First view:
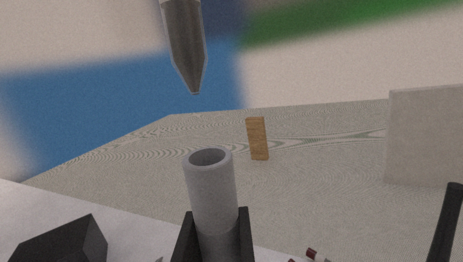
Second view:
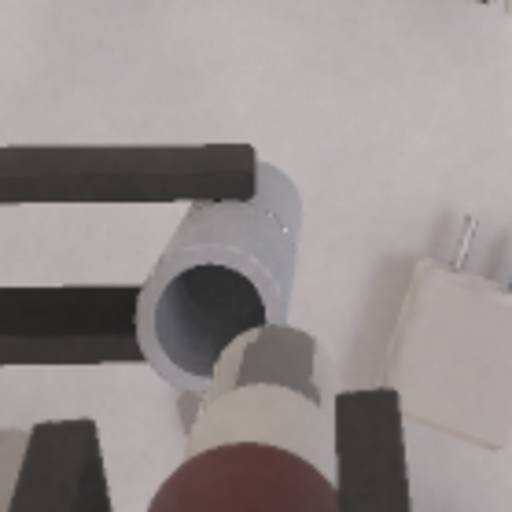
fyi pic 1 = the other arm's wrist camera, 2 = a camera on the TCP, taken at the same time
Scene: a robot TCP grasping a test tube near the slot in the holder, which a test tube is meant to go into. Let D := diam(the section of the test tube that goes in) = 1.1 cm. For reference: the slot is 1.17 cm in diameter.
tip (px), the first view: (195,94)
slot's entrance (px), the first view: (207,156)
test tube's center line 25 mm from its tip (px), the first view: (180,3)
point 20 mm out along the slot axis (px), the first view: (196,92)
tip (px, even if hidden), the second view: (281,354)
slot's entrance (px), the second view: (210,320)
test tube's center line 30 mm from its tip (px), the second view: (257,494)
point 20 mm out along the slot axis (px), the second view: (187,385)
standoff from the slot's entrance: 18.3 mm
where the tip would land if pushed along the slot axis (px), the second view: (290,299)
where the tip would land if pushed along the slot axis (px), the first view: (203,145)
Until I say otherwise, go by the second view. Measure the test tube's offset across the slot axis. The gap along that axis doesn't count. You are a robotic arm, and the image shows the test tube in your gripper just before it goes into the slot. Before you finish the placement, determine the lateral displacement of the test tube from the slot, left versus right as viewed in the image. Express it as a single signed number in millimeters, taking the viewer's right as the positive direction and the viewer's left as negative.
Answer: +7.5 mm
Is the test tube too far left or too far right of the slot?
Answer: right
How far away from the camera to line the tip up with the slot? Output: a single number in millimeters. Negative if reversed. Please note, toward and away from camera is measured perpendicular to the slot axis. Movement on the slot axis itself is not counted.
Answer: +4.2
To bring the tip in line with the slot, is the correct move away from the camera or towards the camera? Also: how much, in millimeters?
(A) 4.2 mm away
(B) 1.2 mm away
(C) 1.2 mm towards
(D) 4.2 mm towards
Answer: A
